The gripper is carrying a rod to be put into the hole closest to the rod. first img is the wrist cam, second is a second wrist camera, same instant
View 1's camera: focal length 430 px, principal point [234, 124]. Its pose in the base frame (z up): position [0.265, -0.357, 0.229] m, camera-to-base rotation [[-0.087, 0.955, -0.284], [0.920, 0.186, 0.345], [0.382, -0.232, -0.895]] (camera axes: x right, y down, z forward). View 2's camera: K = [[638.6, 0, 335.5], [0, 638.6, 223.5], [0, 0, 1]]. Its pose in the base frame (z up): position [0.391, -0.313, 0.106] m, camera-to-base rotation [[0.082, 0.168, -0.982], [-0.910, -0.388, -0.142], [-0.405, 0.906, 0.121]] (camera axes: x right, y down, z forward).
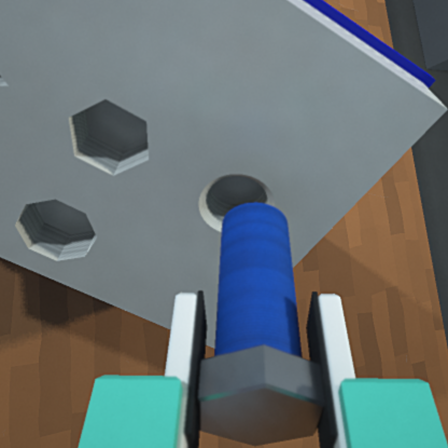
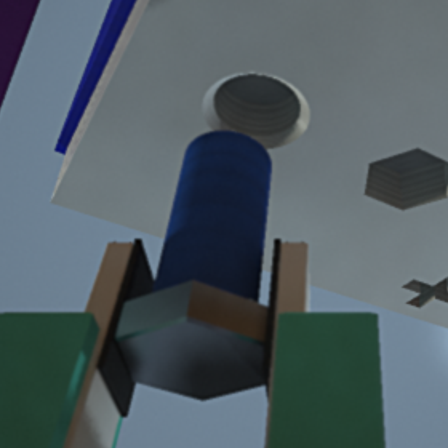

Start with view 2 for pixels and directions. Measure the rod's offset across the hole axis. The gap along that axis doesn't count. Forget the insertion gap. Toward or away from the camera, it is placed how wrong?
Too far away from the camera

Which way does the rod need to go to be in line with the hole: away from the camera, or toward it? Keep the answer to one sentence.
It needs to go toward the camera.

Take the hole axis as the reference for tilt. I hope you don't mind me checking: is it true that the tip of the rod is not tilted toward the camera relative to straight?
Yes

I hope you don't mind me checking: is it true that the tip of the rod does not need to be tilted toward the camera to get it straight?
No

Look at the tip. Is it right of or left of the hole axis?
left

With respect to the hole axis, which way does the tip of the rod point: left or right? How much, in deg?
1° right

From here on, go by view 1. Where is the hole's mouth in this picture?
[236, 205]

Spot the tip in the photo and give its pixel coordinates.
[254, 226]

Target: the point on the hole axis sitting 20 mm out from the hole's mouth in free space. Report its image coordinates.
[235, 254]

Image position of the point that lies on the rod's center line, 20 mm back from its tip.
[256, 292]

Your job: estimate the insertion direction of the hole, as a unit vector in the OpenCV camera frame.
[0.02, -0.46, 0.89]

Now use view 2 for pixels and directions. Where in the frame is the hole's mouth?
[256, 113]

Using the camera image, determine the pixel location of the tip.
[228, 164]

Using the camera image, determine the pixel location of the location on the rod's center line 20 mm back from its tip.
[216, 238]

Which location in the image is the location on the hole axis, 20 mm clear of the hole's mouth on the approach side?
[249, 188]

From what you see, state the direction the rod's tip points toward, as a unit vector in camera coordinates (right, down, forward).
[0.00, -0.75, 0.67]

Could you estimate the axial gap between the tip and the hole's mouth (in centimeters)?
1.19

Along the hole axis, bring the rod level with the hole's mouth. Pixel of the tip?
[233, 121]

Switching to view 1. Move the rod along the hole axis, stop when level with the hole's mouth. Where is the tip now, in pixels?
[254, 199]
